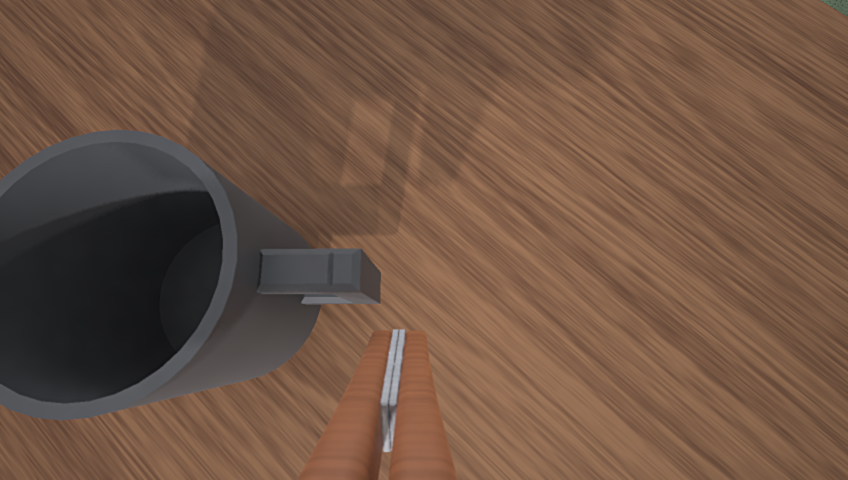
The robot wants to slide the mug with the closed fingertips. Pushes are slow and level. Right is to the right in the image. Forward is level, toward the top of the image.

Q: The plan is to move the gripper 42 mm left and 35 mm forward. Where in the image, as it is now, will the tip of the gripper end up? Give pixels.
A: (269, 235)

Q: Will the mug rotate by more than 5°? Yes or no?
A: Yes

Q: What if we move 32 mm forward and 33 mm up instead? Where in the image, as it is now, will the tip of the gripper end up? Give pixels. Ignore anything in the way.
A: (390, 213)
